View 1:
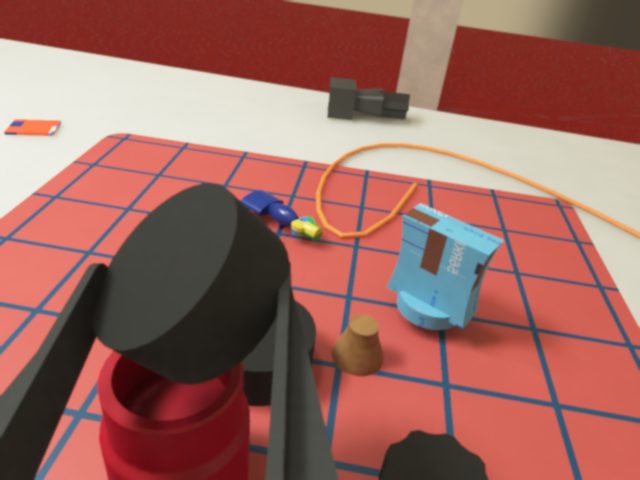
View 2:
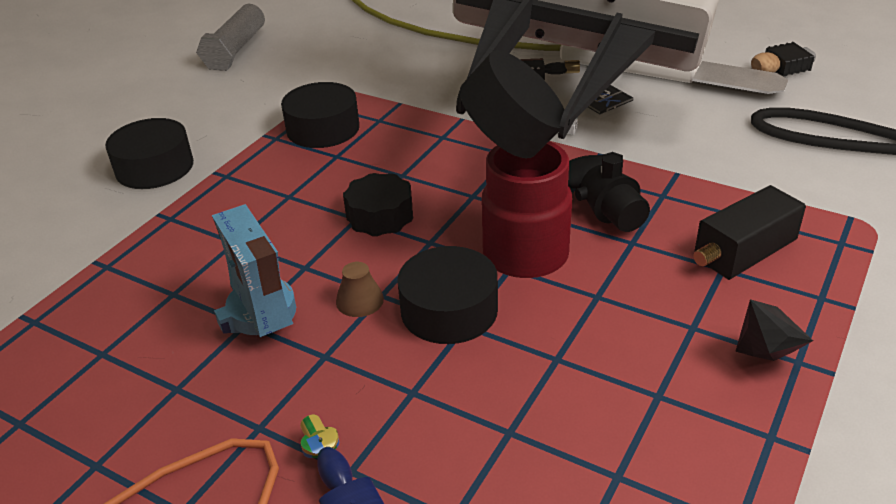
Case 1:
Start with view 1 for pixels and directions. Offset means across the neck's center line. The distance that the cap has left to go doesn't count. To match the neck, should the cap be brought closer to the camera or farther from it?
Closer
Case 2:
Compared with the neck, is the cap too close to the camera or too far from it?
Too far
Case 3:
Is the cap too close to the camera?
No.
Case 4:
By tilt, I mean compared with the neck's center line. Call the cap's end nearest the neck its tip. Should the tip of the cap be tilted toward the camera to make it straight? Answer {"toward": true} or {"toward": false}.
{"toward": true}
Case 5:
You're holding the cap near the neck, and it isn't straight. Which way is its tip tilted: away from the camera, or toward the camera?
away
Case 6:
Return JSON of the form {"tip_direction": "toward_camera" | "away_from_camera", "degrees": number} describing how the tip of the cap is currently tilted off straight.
{"tip_direction": "away_from_camera", "degrees": 6}
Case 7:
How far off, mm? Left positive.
-13 mm
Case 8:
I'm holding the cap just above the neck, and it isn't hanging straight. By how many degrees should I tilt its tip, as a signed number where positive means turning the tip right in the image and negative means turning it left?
-41°
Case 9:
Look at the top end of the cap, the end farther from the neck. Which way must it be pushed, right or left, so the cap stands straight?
Right
